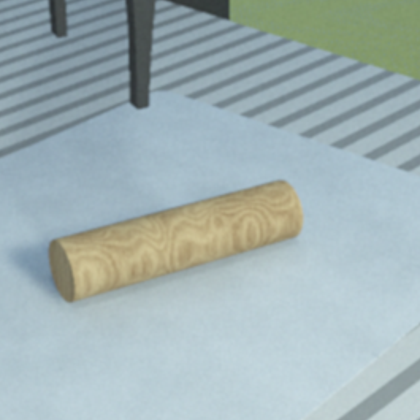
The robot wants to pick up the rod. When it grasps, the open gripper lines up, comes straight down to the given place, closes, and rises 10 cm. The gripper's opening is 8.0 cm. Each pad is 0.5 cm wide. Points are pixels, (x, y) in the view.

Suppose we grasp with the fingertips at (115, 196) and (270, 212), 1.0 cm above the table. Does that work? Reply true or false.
false
